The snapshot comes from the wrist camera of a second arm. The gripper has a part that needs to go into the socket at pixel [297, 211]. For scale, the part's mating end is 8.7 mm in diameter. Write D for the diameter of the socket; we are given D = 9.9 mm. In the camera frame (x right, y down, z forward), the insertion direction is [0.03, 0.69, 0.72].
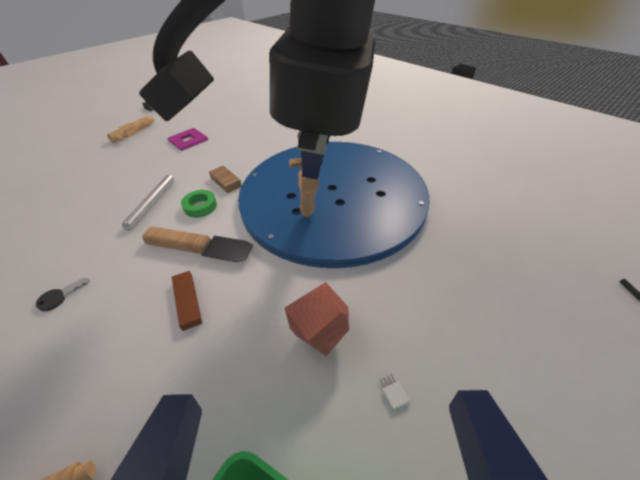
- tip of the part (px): [306, 213]
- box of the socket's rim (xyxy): [291, 207, 302, 214]
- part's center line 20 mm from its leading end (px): [307, 197]
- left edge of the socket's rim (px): [291, 211]
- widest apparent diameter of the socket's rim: 11 px
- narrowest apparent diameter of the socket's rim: 7 px
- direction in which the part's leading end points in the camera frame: [-0.07, 0.61, 0.79]
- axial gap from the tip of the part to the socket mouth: 2 mm
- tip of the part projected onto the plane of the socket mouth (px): [307, 215]
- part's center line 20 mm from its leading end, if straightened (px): [305, 196]
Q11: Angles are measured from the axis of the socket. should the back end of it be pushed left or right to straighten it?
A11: left
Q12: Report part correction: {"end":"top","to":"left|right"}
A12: {"end":"top","to":"left"}
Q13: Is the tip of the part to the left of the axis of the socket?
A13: no
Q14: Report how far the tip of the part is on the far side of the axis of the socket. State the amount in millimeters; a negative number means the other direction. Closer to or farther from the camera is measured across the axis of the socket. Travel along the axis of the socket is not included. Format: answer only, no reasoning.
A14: -7
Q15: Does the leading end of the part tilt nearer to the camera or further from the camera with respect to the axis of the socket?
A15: further
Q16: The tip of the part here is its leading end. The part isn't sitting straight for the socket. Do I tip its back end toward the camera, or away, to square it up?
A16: Away
